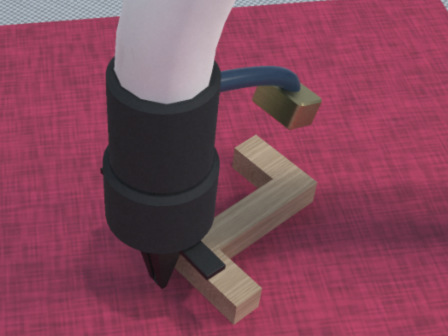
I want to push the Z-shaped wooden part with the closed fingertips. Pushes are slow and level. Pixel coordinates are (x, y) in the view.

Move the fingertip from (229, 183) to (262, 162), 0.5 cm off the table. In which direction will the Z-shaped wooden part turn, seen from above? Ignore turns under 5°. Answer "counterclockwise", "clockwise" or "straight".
clockwise
